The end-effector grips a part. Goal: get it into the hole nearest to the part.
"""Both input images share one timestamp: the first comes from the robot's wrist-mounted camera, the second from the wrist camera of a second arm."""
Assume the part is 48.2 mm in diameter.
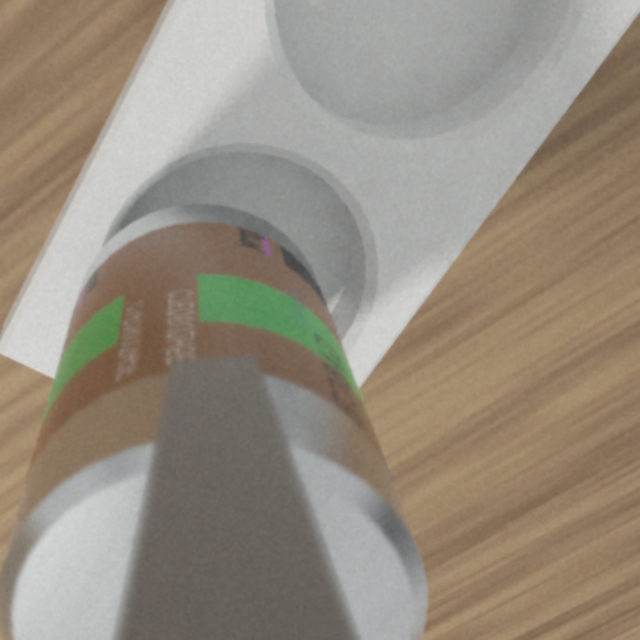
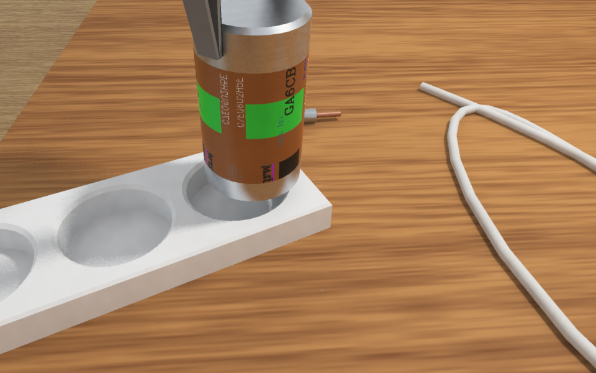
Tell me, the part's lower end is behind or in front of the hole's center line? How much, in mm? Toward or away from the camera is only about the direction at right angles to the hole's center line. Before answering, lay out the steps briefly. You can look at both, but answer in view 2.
View 2: leading end at (253, 171), hole at (236, 183)
View 1: leading end at (199, 323), hole at (237, 287)
Let g be the gap along the axis, d the offset away from view 2's camera, and s the offset to the right in view 2
s ≈ 8.9 mm
In view 2 it looks 5.3 mm out along the axis: 0.77 g + 0.63 d - 0.01 s = 5.3
In view 1 it looks 4.6 mm out along the axis: 0.38 g + 0.85 d + 0.36 s = 4.6
Solving: g = 8.9 mm, d = -2.3 mm
Answer: 2.3 mm in front
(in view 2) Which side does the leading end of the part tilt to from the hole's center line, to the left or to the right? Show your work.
Leading end at (253, 171)
50 mm back along its center line: (252, 85)
If it were straight, that would be at (248, 83)
The difference has a component of 3.5 px to the right
At about 2.25 px/mm, that's 3.5 / 2.25 = 1.6 mm
Its rear end leans asin(1.6 / 50) = 2° that way, so its leading end points to the left
Answer: left
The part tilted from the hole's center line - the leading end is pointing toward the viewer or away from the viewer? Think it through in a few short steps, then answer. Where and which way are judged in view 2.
Leading end at (253, 171)
50 mm back along its center line: (252, 85)
If it were straight, that would be at (248, 83)
The difference has a component of 2.0 px toward the viewer
At about 1.08 px/mm, that's 2.0 / 1.08 = 1.9 mm
Its rear end leans asin(1.9 / 50) = 2° that way, so its leading end points away from the viewer
Answer: away
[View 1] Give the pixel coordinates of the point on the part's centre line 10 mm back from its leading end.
(200, 344)
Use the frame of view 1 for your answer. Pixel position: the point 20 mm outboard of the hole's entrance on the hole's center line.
(248, 327)
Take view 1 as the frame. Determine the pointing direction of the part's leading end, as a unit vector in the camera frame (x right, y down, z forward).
[0.01, -0.50, 0.87]
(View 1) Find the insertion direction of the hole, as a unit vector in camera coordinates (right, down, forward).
[-0.04, -0.50, 0.86]
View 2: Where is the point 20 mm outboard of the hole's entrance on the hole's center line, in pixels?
(234, 152)
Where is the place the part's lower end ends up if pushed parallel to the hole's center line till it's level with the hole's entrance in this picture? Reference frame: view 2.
(253, 184)
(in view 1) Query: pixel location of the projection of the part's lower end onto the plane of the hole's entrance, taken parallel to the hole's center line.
(196, 306)
